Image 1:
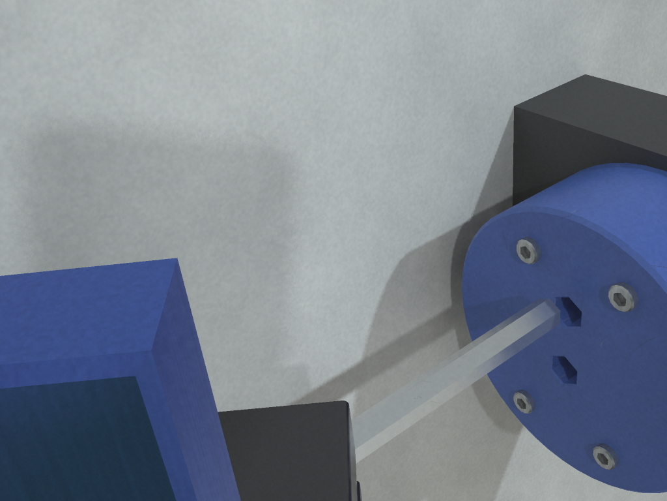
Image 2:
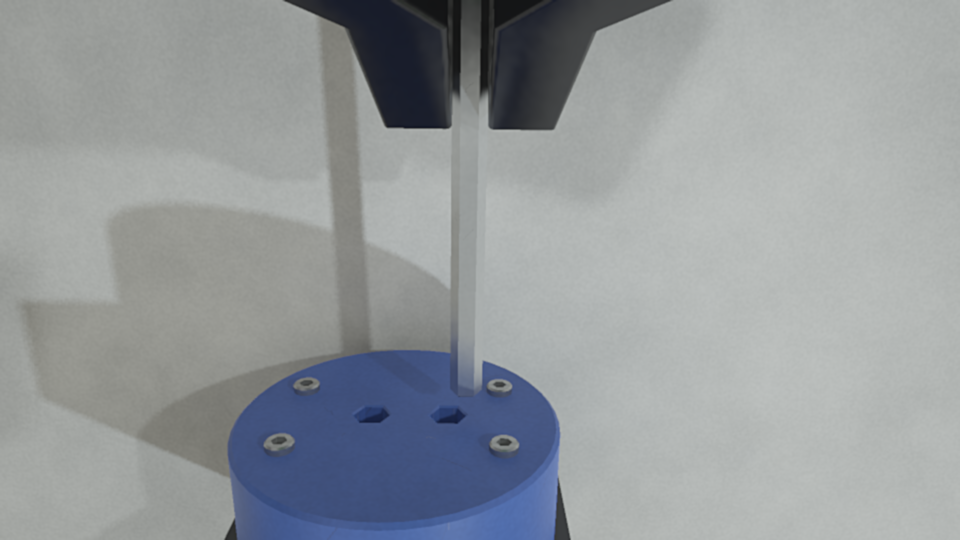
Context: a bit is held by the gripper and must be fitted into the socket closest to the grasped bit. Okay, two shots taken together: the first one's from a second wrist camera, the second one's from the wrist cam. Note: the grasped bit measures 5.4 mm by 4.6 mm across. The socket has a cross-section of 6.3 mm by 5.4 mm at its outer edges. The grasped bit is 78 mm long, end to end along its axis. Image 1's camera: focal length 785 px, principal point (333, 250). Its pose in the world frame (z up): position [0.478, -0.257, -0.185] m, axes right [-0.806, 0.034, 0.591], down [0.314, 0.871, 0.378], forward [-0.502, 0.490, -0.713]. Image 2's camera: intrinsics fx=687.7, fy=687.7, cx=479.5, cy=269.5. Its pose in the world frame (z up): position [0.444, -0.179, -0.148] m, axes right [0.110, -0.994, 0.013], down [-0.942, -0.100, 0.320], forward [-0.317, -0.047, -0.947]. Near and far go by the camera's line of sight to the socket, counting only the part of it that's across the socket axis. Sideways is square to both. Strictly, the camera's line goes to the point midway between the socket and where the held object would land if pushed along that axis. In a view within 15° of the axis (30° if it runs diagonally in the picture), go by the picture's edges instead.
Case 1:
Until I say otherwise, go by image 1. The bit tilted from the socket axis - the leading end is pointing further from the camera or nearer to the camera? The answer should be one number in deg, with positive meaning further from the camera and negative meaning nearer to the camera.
+1.0

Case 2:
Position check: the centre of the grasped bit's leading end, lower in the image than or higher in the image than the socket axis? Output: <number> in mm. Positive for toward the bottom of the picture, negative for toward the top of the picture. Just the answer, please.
-1.8

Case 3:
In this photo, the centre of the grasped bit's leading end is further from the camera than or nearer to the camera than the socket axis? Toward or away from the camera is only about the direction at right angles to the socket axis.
Nearer

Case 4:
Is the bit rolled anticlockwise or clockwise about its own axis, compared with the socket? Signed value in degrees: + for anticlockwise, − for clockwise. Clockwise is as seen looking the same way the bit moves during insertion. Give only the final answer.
0.0

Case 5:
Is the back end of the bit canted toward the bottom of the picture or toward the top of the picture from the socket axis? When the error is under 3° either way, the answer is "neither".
neither

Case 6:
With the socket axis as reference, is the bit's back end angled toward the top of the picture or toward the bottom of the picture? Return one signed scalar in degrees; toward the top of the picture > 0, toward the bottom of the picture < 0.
-1.0

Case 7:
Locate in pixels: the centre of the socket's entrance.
(567, 312)

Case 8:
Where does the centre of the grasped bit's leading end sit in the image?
(549, 310)

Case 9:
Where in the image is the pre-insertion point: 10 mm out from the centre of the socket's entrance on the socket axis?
(526, 338)

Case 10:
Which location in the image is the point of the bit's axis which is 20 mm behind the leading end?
(464, 367)

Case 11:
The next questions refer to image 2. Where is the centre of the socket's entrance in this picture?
(447, 414)

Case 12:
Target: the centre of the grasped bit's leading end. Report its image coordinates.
(465, 390)

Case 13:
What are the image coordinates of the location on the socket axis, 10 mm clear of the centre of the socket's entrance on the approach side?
(448, 361)

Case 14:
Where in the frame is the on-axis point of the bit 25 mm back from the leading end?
(467, 251)

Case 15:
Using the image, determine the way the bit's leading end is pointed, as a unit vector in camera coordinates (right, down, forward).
[-0.02, 0.94, 0.34]

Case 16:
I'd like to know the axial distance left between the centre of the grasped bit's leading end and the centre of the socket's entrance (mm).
4.6 mm

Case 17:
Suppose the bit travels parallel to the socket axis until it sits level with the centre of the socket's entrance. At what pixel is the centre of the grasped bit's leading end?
(465, 414)

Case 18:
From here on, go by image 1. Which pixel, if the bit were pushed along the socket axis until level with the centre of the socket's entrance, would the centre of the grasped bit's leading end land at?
(568, 298)

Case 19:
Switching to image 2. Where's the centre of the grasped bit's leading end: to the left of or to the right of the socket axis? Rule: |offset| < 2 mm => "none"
Right

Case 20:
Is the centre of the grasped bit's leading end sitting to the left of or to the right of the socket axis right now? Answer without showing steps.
Right
